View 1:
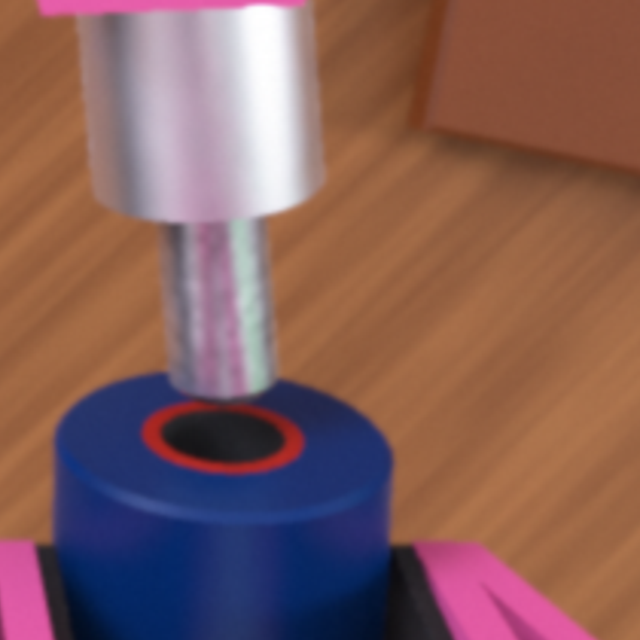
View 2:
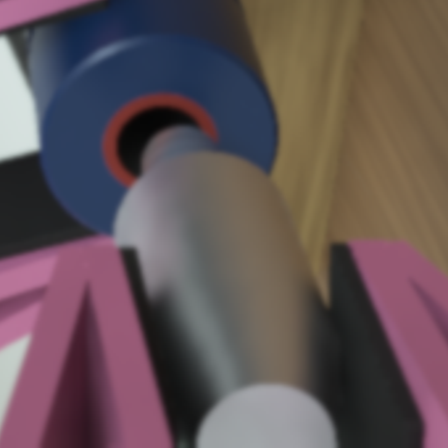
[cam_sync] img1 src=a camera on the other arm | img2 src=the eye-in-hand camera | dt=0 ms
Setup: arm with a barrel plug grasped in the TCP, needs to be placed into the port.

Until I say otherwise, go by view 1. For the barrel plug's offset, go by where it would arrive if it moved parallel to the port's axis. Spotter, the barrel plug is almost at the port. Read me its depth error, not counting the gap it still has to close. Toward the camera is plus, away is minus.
-1 mm
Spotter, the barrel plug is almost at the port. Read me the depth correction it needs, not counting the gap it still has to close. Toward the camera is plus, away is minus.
+1 mm
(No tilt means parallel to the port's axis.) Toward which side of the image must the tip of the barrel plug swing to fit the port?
Left
